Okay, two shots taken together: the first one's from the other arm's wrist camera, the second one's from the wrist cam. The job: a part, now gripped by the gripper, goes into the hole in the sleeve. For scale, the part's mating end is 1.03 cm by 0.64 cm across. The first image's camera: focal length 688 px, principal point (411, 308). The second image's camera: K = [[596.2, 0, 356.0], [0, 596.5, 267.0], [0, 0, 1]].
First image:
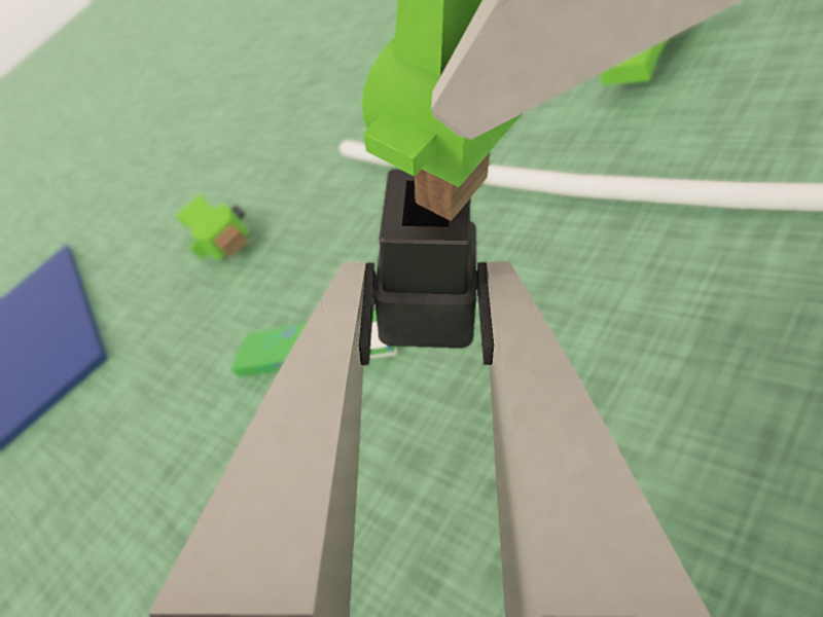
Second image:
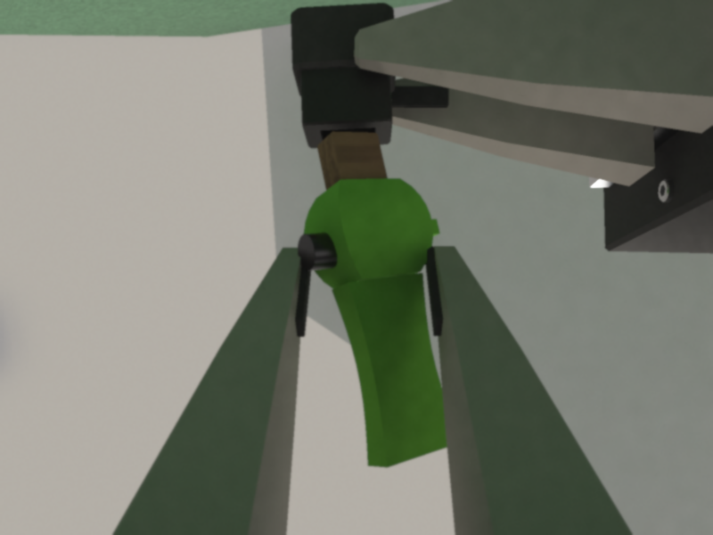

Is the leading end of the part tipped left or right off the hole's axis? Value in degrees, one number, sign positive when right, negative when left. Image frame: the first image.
0.1

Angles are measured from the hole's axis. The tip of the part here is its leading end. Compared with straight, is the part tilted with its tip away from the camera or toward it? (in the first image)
It's tilted with its tip away from the camera.

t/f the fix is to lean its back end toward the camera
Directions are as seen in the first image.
false

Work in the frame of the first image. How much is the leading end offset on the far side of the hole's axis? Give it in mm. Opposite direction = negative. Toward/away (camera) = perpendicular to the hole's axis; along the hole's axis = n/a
0.2

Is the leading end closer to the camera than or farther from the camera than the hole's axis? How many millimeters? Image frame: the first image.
farther, 0.2 mm

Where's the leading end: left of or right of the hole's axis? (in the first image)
right

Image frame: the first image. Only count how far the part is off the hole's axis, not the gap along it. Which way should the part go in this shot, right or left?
It should go left.

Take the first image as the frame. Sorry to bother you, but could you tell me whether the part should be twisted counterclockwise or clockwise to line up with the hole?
Counterclockwise

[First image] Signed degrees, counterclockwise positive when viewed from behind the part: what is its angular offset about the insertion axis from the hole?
-31.9

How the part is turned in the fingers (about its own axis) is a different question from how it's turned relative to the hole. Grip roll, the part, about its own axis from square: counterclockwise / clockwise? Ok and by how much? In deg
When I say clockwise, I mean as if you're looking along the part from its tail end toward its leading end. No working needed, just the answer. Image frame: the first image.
clockwise, 31.9°
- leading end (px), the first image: (452, 191)
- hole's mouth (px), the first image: (426, 202)
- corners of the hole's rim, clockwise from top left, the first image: (406, 180), (450, 181), (448, 227), (401, 226)
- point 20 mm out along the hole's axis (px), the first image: (426, 86)
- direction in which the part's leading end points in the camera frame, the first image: [0.03, 0.53, 0.84]
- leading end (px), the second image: (346, 138)
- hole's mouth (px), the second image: (348, 135)
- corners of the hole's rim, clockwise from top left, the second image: (319, 130), (375, 127), (375, 140), (322, 143)
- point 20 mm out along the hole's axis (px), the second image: (353, 231)
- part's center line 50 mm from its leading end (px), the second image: (402, 393)
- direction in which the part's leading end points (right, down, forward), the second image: [-0.21, -0.97, 0.15]
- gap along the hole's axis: 2.1 mm
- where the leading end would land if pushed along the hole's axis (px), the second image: (346, 128)
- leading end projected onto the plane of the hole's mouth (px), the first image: (451, 202)
